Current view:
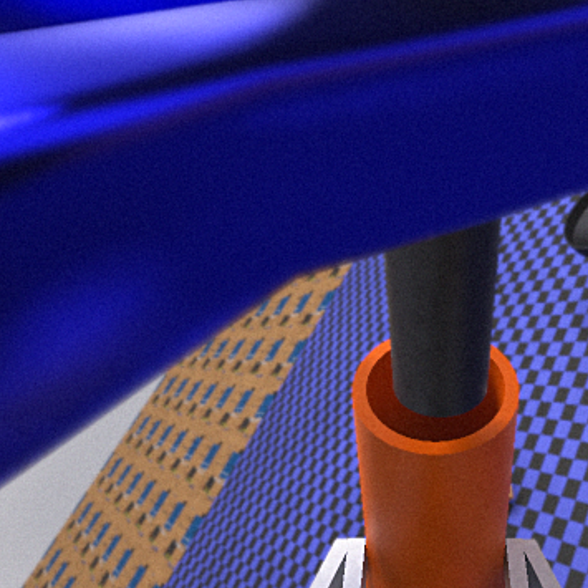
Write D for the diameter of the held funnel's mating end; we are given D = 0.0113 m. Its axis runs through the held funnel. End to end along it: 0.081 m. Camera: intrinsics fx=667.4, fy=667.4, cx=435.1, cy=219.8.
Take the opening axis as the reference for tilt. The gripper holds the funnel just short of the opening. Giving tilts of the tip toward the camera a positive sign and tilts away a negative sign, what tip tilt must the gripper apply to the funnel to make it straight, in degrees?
-7°
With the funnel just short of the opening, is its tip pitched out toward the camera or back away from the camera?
Out toward the camera
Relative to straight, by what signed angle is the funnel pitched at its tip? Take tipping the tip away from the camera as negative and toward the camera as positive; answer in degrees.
+7°
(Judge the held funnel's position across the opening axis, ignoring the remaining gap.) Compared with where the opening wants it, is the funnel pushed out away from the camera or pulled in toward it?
Pulled in
